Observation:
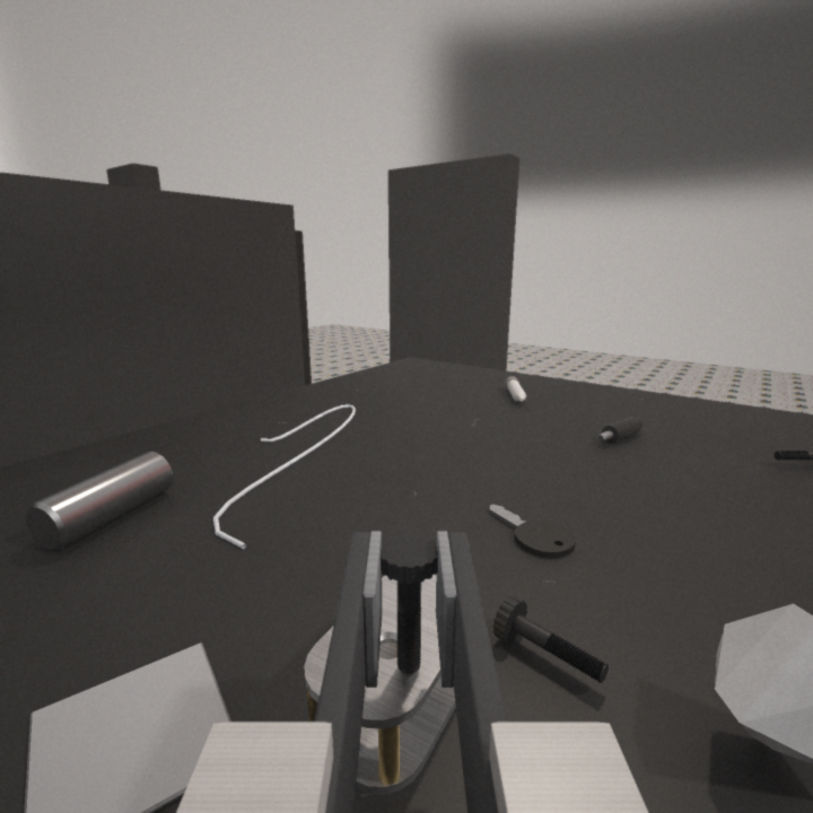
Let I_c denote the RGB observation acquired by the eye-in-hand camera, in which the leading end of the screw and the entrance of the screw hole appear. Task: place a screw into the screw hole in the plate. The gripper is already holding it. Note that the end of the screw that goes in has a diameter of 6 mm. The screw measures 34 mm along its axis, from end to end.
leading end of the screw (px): (408, 665)
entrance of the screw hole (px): (388, 645)
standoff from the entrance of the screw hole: 1.4 mm
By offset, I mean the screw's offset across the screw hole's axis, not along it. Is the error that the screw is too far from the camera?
No
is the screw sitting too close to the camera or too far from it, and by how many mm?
too close to the camera, 8.1 mm
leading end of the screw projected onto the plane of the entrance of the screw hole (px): (408, 669)
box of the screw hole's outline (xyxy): [375, 635, 402, 655]
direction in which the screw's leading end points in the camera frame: [0.00, 0.96, 0.29]
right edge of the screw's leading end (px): (420, 665)
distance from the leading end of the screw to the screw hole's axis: 9.6 mm
